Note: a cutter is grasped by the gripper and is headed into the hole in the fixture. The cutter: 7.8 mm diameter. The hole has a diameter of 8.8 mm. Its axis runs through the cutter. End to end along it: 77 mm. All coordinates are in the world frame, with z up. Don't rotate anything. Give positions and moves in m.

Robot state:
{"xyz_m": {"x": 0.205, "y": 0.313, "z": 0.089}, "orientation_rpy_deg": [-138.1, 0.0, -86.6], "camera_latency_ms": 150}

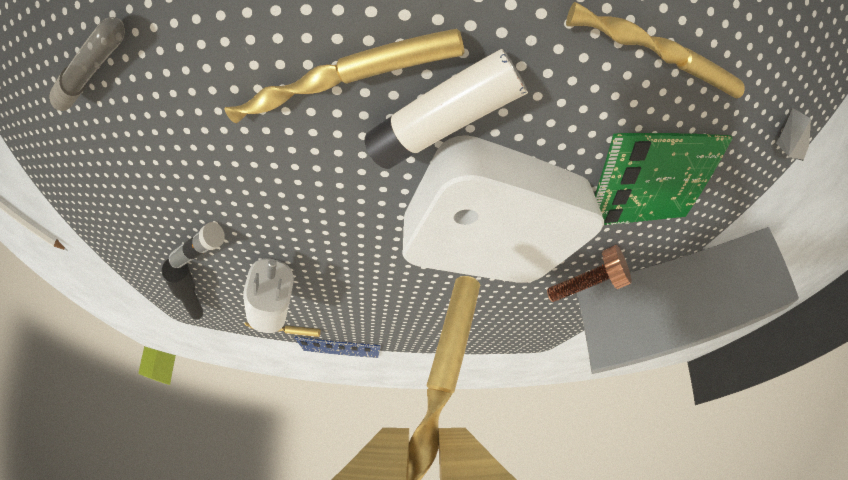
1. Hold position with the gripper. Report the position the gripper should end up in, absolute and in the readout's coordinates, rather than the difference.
{"x": 0.205, "y": 0.313, "z": 0.089}
